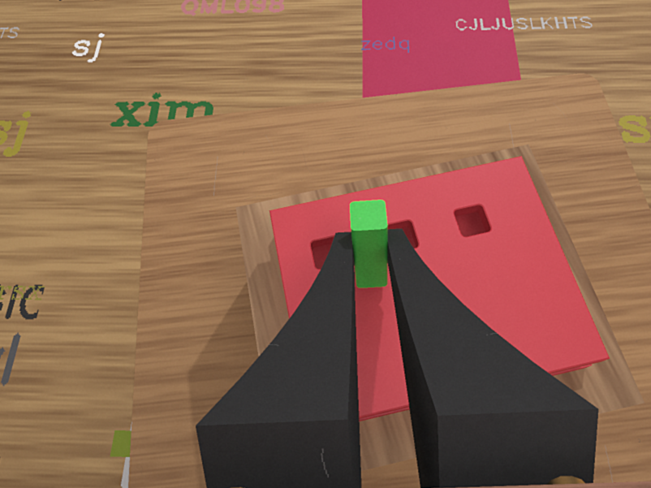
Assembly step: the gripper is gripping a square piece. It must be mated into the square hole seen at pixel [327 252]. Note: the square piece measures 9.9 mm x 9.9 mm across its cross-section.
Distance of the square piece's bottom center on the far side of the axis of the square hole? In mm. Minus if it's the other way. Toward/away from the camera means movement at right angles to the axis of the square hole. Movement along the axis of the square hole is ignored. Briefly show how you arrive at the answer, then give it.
Bottom at (371, 273), square hole at (327, 252)
Gap along the axis ≈ 2.7 mm
Pushed straight in, it lands at (370, 276)
Its miss has a component of 25.9 px towards the camera
Scale that way ≈ 2.9 px/mm
Offset = 25.9 / 2.9 = 8.9 mm
Answer: -8.9
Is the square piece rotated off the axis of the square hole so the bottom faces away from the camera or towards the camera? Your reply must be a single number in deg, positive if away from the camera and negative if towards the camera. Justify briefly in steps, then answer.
Bottom at (371, 273)
30 mm back along its center line: (368, 219)
If it were straight, that would be at (373, 239)
The difference has a component of 21.2 px away from the camera
At about 3.4 px/mm, that's 21.2 / 3.4 = 6.2 mm
Its tail end leans asin(6.2 / 30) = 12° that way, so its bottom points towards the camera
Answer: -12
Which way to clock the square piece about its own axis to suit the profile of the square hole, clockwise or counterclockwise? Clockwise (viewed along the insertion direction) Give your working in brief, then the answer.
Across its bottom, its midline runs from (355, 274) to (386, 272)
Matched to the square hole, that would run from (356, 276) to (386, 270)
So it's rolled about 10° clockwise
Answer: Counterclockwise
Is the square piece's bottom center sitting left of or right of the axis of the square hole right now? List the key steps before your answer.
Bottom at (371, 273), square hole at (327, 252)
Gap along the axis ≈ 2.7 mm
Pushed straight in, it lands at (370, 276)
Its miss has a component of 41.9 px right
Scale that way ≈ 3.04 px/mm
Offset = 41.9 / 3.04 = 13.8 mm
Answer: Right
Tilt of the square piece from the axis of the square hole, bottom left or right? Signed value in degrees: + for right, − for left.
2
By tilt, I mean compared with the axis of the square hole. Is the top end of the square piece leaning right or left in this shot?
Left.
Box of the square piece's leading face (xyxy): [355, 259, 387, 288]
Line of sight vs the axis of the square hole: 20 degrees
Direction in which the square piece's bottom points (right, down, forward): [0.09, 0.61, 0.79]
